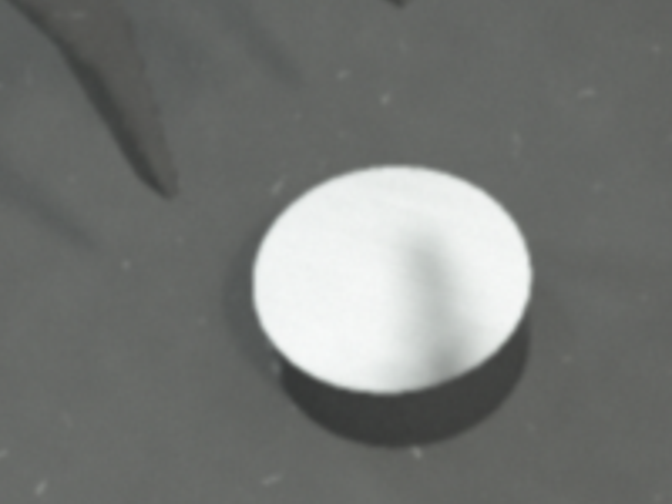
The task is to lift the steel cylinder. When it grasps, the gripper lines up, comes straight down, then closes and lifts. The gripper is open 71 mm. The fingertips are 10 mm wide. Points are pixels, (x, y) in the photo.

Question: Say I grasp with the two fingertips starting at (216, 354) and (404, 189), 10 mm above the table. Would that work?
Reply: No.
